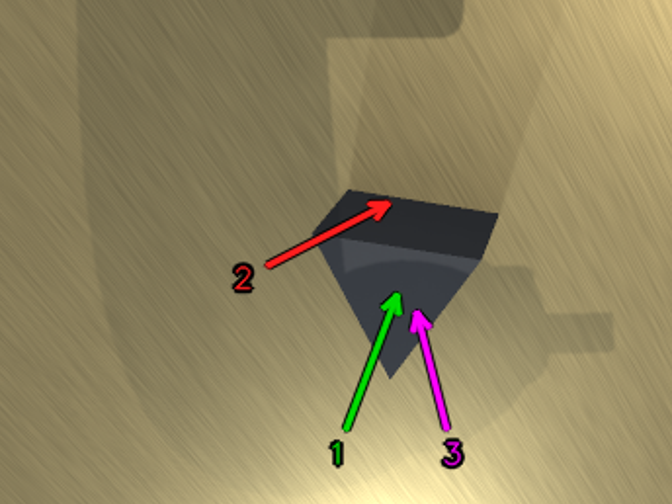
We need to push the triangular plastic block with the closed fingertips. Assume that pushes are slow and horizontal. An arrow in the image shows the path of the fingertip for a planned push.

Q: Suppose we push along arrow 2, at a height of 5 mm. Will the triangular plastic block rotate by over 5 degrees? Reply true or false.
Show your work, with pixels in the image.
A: The push goes from (268, 265) to (387, 203).
In the image, it goes mostly right.
The center of mass is at (408, 267). Projected to the push's height, it's at (417, 251).
The push's line passes above the center of mass.
Pushing right, above the center of mass, turns it clockwise.
Answer: true
